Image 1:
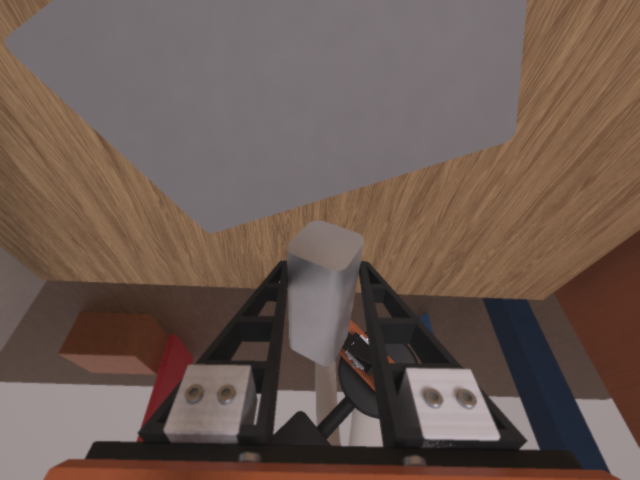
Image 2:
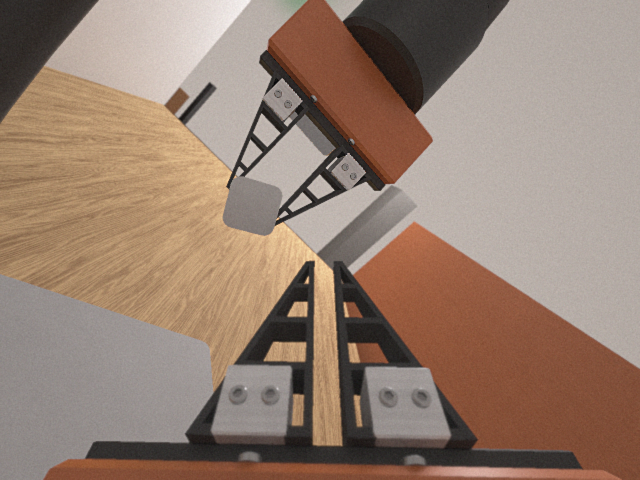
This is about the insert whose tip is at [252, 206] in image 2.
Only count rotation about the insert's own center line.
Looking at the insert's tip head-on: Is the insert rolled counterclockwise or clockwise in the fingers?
counterclockwise
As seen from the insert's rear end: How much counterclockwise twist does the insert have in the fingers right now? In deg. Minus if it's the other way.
-28.3
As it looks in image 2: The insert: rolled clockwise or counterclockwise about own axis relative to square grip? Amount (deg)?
counterclockwise, 28.3°
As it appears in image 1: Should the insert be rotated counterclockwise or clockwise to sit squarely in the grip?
counterclockwise
